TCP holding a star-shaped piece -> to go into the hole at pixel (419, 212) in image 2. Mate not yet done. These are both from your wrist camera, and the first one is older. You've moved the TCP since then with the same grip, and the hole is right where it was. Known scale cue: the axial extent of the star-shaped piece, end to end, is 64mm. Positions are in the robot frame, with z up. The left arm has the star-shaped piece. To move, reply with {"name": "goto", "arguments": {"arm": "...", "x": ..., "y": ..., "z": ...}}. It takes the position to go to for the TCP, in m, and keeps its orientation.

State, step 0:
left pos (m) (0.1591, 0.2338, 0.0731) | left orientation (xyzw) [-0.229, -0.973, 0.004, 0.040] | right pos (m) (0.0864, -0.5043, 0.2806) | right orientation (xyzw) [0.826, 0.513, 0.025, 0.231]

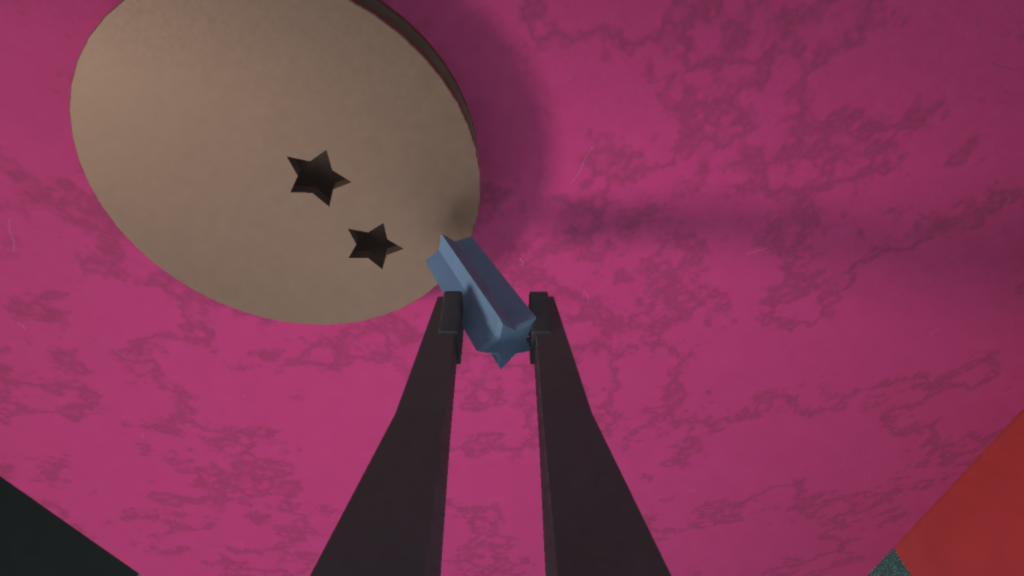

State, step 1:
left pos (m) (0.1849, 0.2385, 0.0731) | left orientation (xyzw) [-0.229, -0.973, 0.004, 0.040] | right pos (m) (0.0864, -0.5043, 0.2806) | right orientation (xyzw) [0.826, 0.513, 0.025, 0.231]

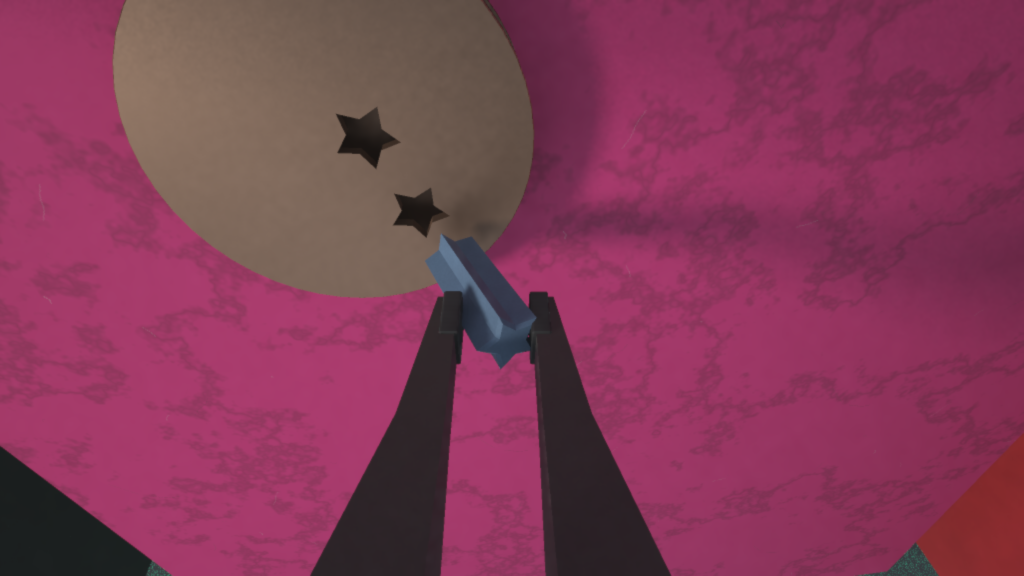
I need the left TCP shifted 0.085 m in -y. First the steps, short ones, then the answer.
Now at (0.1849, 0.2385, 0.0731)
Move by (0.0000, -0.0850, 0.0000)
x: 0.1849 + 0.0000 = 0.1849
y: 0.2385 - 0.0850 = 0.1535
z: 0.0731 + 0.0000 = 0.0731
Answer: {"name": "goto", "arguments": {"arm": "left", "x": 0.1849, "y": 0.1535, "z": 0.0731}}

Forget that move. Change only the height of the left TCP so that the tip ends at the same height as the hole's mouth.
{"name": "goto", "arguments": {"arm": "left", "x": 0.1849, "y": 0.2385, "z": 0.0639}}
